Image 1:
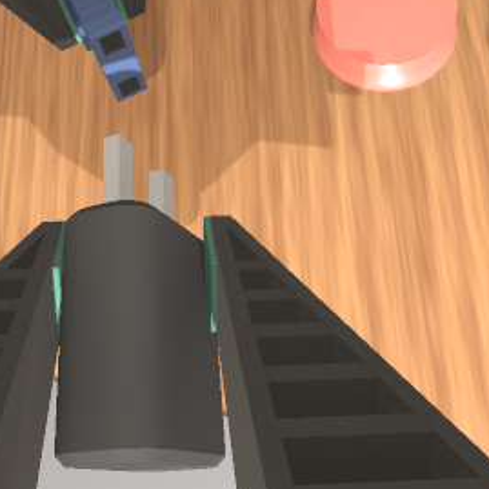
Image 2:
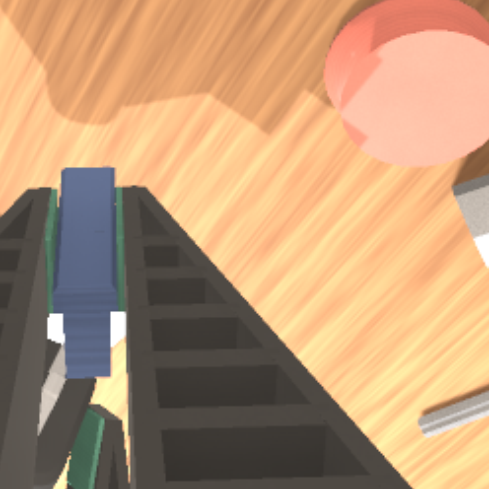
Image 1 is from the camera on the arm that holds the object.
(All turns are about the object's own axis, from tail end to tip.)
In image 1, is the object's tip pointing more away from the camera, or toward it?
Away
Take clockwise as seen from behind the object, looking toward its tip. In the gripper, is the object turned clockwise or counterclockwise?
Counterclockwise
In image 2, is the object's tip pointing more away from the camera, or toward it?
Toward
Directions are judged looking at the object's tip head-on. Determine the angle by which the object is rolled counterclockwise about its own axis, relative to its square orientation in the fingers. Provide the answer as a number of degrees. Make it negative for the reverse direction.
-26
